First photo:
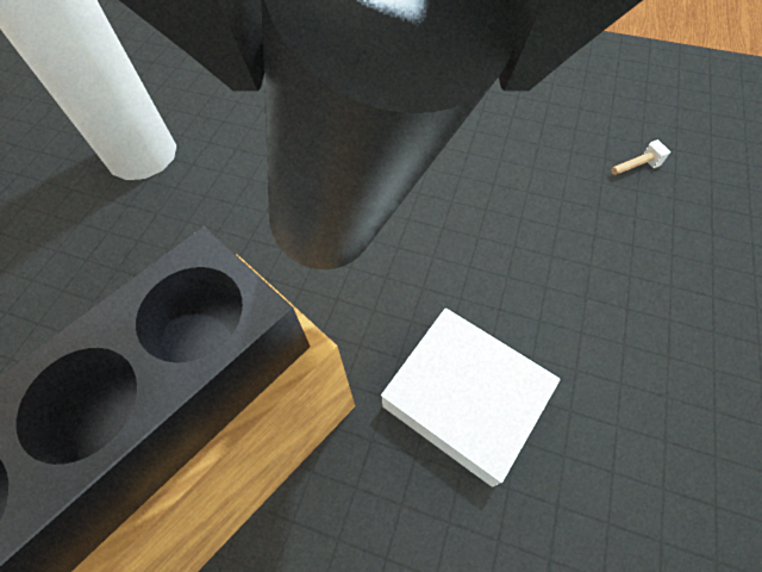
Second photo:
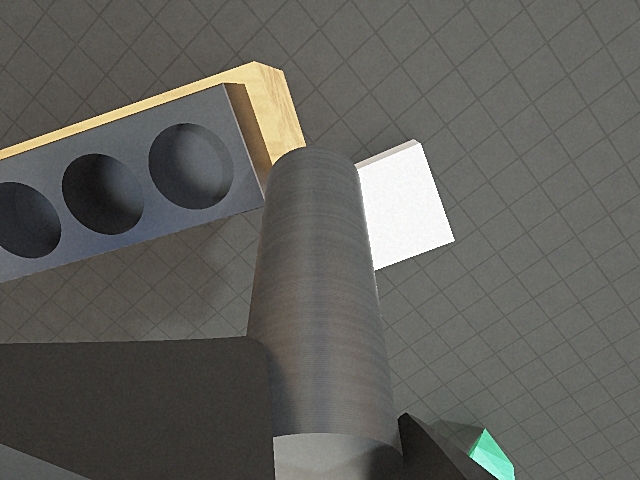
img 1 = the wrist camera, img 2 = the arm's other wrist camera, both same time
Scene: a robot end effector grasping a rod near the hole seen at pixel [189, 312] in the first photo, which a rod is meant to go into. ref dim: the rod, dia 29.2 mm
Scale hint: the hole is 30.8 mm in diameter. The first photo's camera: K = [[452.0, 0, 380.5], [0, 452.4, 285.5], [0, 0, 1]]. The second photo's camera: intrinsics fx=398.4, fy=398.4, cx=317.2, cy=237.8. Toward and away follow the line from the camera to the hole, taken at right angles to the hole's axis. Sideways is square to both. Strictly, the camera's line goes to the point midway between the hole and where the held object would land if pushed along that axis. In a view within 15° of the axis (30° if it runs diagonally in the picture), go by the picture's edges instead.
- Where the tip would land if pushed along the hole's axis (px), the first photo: [330, 252]
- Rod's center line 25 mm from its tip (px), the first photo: [334, 182]
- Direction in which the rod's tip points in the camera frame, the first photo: [-0.23, 0.17, 0.96]
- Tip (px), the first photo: [323, 218]
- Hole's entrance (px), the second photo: [190, 168]
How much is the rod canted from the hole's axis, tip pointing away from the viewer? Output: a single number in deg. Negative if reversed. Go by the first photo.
23
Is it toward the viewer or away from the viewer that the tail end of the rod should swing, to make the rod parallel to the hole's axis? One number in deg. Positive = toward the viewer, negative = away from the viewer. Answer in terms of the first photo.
-23
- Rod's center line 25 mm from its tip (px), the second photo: [314, 242]
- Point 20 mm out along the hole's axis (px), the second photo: [168, 179]
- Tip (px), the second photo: [313, 186]
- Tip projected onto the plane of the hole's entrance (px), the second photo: [316, 175]
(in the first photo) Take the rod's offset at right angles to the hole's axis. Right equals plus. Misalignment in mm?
45 mm
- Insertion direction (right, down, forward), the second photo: [0.05, -0.35, 0.94]
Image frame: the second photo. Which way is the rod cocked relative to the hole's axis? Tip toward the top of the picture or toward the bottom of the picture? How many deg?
23° up
